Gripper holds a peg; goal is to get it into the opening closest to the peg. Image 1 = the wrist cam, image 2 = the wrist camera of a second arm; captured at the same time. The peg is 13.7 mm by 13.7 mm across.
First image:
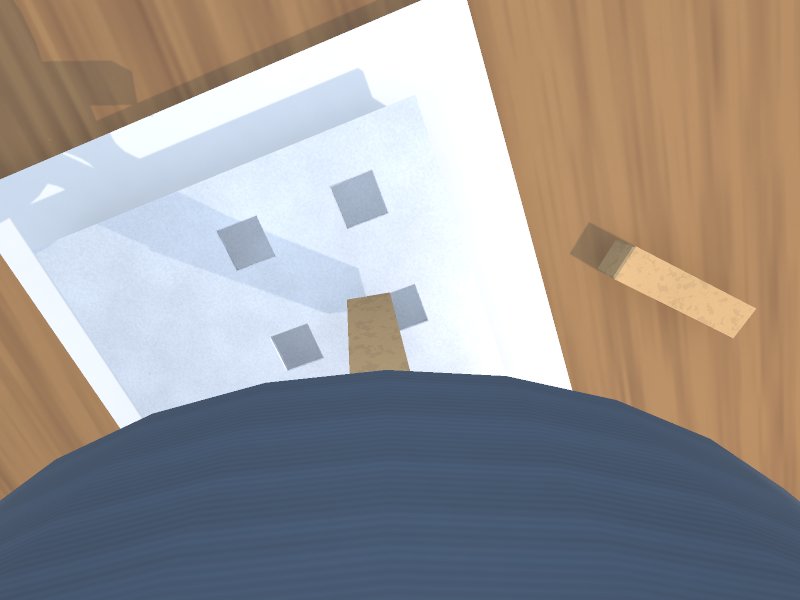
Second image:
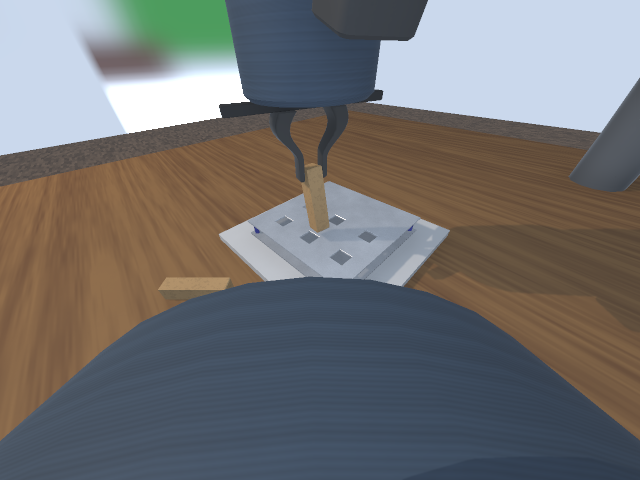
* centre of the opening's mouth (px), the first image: (402, 309)
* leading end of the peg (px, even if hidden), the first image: (371, 314)
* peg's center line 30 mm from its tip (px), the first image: (379, 366)
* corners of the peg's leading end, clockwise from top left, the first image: (349, 300), (387, 293), (393, 327), (356, 333)
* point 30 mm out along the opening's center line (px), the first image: (407, 345)
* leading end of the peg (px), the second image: (319, 227)
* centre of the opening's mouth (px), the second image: (309, 237)
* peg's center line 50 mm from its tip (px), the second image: (311, 176)
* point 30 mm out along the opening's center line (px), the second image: (308, 210)
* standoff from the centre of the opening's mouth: 9.3 mm
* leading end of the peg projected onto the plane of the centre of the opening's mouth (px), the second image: (319, 235)
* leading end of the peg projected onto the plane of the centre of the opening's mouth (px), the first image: (372, 304)
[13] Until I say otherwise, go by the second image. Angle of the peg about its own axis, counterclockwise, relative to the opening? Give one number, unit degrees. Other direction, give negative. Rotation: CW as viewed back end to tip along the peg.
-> -12
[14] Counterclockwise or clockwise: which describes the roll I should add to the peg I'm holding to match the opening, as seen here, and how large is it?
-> Counterclockwise, 12°.
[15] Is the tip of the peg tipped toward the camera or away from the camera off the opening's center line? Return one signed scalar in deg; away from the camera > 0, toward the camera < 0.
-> -5
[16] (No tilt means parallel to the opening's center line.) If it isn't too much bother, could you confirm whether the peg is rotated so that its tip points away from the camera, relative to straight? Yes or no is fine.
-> No
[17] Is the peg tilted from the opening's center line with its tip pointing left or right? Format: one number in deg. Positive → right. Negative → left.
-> 7
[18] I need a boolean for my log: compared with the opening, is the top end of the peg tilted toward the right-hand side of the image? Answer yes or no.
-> no
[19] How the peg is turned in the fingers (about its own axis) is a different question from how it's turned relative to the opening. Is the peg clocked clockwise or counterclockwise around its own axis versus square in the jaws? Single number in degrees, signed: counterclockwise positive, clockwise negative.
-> 7
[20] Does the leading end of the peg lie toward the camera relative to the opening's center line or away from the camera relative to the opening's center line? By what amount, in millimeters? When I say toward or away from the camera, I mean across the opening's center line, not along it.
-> away, 2.2 mm
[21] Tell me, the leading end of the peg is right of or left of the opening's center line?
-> right
